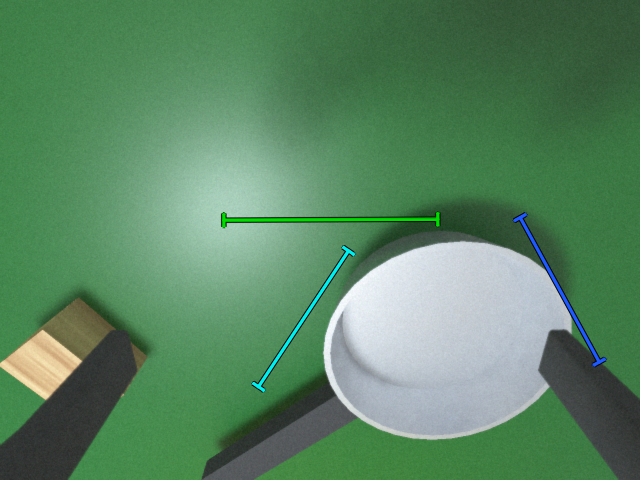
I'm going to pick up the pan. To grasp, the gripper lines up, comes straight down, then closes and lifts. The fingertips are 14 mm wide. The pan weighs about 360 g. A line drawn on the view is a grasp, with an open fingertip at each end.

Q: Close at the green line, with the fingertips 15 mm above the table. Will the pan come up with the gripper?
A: No.
